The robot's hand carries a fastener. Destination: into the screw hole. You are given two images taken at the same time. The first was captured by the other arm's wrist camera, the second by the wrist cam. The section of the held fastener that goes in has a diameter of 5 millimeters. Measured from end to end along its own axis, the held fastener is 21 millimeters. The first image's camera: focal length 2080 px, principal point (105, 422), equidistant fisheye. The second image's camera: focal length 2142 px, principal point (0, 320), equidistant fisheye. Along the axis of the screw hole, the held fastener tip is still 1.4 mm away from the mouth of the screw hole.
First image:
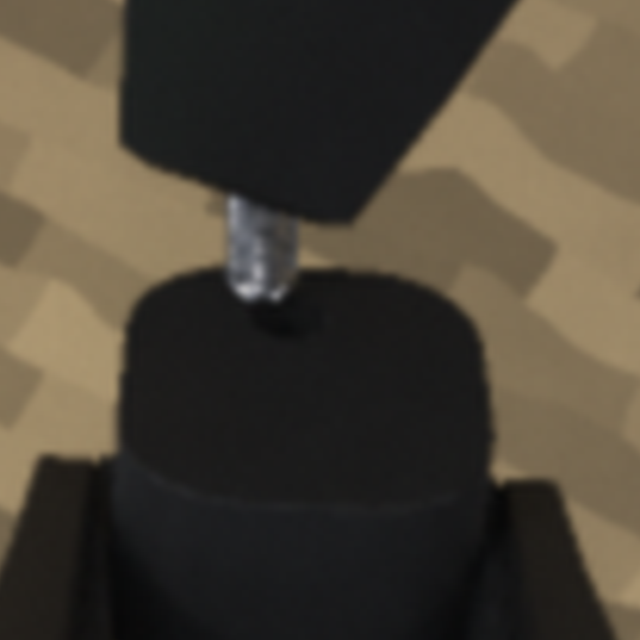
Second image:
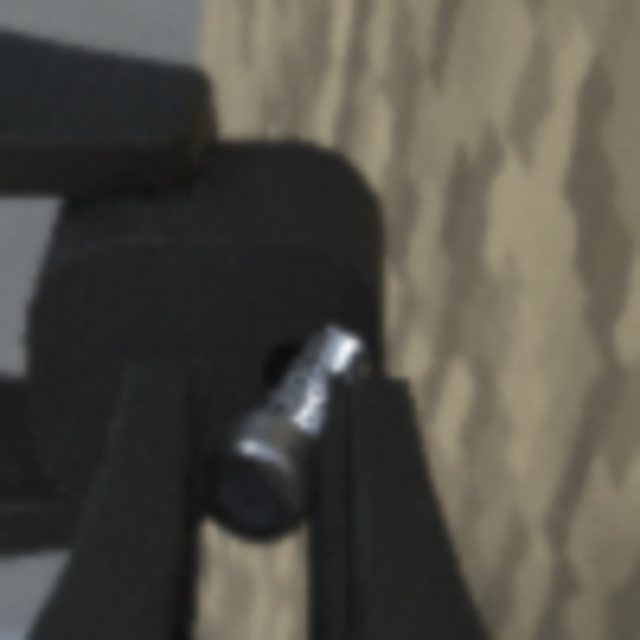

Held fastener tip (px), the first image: (261, 273)
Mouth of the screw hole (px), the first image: (287, 316)
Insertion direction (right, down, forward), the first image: [-0.01, 0.80, 0.61]
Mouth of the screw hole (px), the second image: (297, 372)
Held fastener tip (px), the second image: (337, 359)
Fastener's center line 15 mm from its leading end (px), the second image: (276, 456)
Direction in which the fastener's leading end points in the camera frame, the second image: [0.40, -0.42, 0.81]
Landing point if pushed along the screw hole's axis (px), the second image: (337, 349)
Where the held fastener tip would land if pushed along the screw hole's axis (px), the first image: (260, 290)

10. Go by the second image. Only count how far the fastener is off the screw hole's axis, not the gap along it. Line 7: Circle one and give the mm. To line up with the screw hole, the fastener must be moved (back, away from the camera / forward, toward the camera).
Back, away from the camera, 2.1 mm

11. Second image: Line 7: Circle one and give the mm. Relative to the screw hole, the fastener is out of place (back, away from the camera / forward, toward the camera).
Forward, toward the camera, 2.1 mm

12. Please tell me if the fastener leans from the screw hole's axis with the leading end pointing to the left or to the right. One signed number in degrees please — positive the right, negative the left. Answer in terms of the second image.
+15

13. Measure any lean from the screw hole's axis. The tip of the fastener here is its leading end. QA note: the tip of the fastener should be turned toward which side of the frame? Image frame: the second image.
Left
